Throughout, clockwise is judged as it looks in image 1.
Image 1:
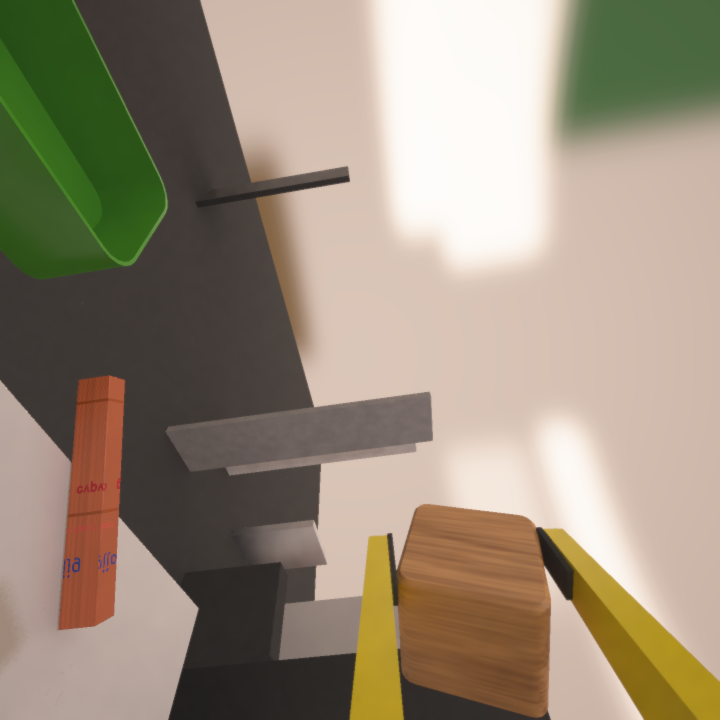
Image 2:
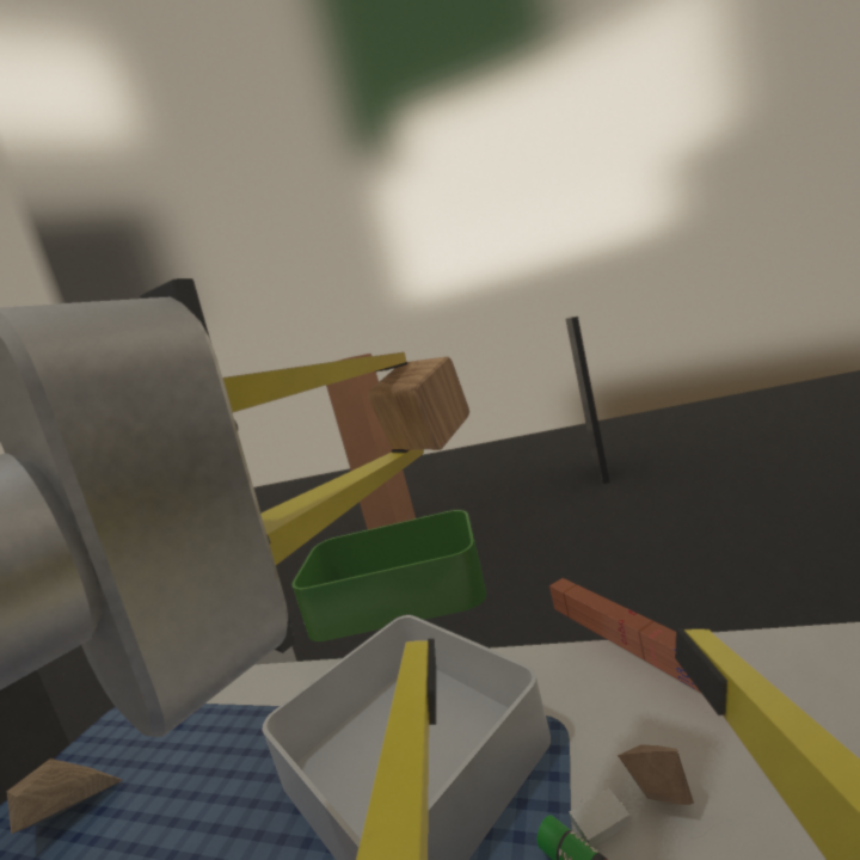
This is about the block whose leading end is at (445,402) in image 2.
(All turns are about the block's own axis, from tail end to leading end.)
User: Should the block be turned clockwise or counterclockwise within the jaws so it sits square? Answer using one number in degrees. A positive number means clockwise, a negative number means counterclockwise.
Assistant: -17
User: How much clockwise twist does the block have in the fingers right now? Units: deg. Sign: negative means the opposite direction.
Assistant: 17
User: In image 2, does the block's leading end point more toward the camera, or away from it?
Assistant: toward
